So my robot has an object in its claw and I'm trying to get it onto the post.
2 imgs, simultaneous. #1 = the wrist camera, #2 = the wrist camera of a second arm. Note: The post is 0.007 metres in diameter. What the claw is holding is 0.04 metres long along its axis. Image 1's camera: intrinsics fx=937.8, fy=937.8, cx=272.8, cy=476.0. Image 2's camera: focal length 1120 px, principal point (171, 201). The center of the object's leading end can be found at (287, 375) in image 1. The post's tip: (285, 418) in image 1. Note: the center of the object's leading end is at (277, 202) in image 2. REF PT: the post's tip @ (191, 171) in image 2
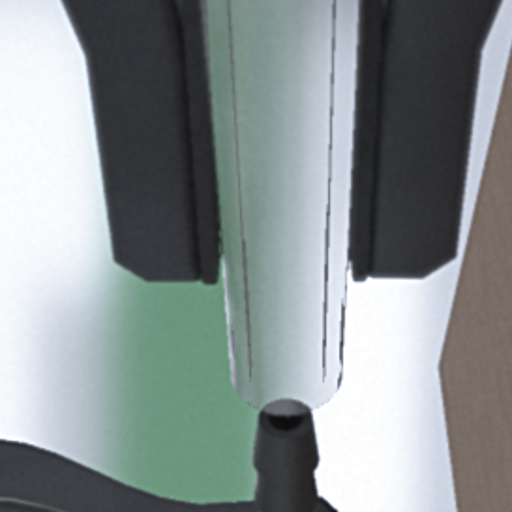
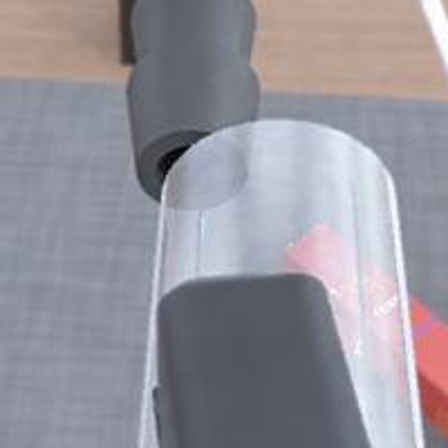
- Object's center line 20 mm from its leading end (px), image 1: (284, 202)
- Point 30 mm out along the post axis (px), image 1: (283, 130)
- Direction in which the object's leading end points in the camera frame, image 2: [0.06, -0.71, 0.70]
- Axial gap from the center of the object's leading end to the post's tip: 1.8 mm
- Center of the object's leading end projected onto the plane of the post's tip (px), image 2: (275, 175)
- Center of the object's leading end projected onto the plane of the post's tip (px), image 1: (287, 389)

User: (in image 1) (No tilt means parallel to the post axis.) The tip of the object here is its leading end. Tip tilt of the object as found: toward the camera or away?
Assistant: As found, the tip is tilted 2° away from the camera.

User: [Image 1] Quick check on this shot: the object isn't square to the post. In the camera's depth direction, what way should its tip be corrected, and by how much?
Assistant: Toward the camera, 2°

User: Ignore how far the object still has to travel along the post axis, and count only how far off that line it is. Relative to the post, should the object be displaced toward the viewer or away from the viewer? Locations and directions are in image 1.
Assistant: Toward the viewer

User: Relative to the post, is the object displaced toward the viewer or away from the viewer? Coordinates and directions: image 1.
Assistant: Away from the viewer
